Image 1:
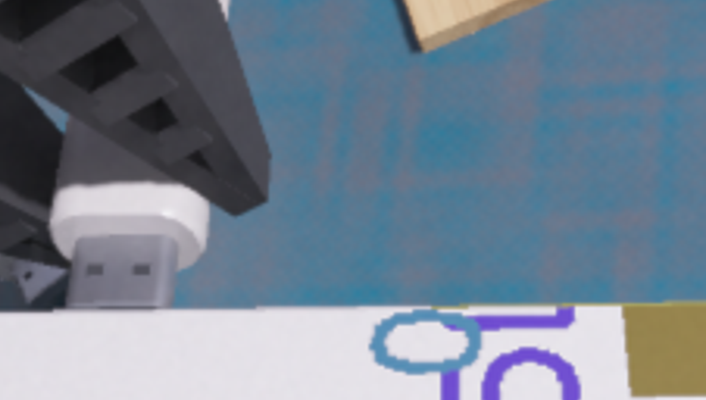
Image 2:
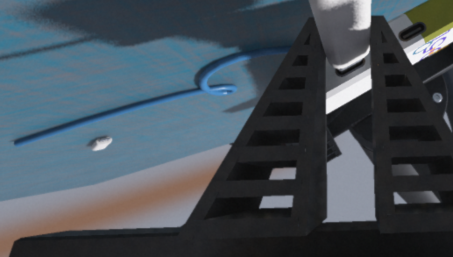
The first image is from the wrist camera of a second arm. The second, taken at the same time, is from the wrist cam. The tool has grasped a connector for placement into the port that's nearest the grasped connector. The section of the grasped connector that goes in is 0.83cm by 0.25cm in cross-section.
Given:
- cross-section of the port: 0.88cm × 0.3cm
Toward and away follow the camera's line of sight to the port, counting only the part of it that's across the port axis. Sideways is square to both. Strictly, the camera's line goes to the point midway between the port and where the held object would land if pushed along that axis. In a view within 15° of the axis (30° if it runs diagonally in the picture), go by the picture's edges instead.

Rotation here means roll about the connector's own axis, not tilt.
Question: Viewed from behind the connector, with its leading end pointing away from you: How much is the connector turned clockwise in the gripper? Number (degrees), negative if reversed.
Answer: -29
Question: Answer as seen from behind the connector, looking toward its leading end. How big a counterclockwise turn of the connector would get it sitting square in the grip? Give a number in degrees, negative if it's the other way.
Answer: -29
